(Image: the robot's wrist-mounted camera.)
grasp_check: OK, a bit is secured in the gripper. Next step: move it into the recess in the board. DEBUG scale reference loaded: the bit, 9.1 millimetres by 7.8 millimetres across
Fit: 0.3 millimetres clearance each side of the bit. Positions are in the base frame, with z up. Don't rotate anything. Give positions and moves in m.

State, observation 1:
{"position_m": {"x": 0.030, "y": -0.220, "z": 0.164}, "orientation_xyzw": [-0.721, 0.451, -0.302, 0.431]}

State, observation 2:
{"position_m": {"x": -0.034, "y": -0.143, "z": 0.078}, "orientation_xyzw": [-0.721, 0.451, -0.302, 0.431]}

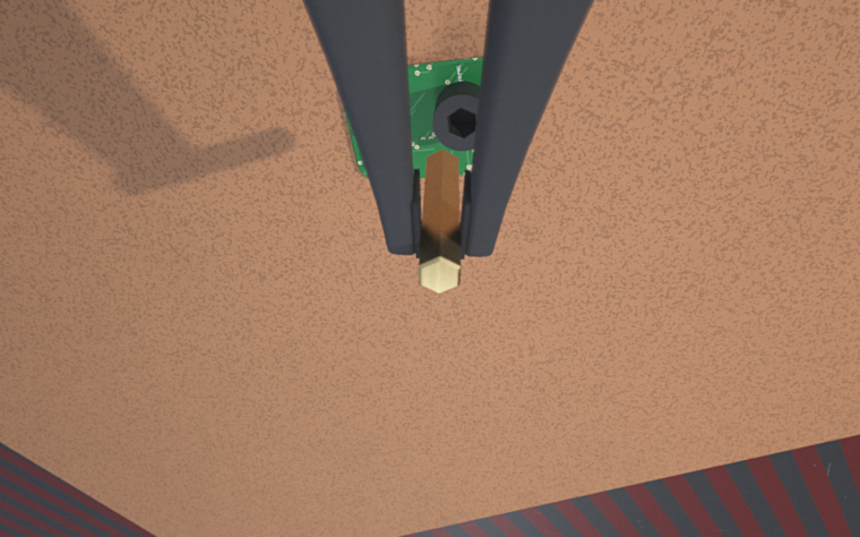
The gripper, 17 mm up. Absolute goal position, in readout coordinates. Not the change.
{"x": -0.034, "y": -0.143, "z": 0.095}
